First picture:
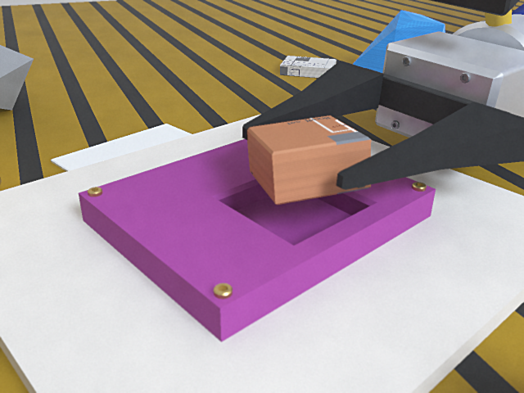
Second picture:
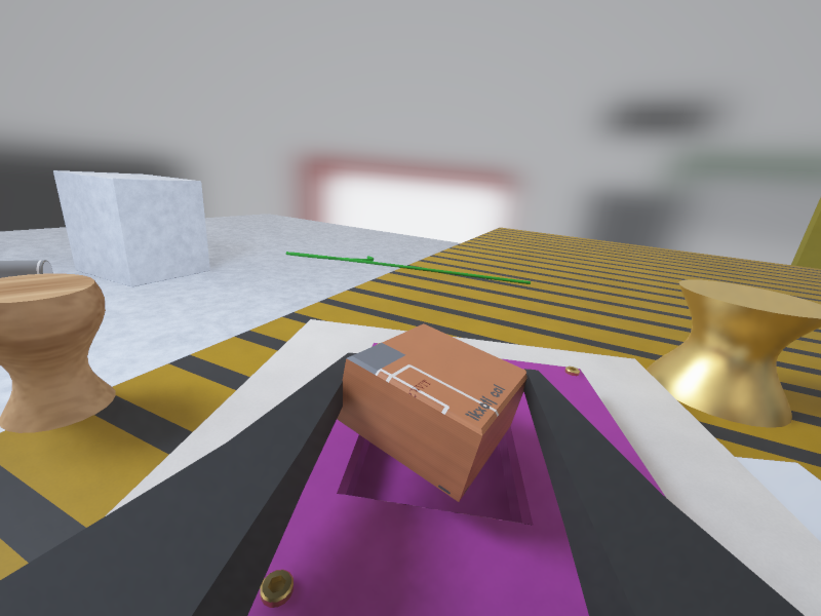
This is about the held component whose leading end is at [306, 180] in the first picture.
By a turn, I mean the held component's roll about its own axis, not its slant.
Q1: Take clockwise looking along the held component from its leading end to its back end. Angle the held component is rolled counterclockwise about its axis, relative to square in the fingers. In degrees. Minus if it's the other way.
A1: 26
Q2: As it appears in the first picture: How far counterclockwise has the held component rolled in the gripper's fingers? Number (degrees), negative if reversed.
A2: -26
